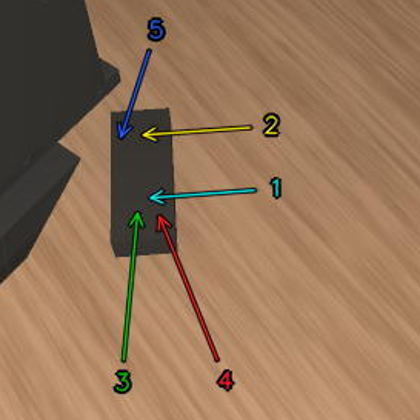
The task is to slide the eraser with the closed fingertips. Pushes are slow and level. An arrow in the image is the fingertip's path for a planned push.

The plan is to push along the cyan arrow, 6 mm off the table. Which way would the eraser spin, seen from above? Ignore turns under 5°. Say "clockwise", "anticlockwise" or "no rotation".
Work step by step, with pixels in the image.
The push goes from (254, 190) to (150, 197).
In the image, it goes mostly left.
The center of mass is at (143, 179).
The push's line passes below the center of mass.
Pushing left, below the center of mass, turns it clockwise.
Answer: clockwise
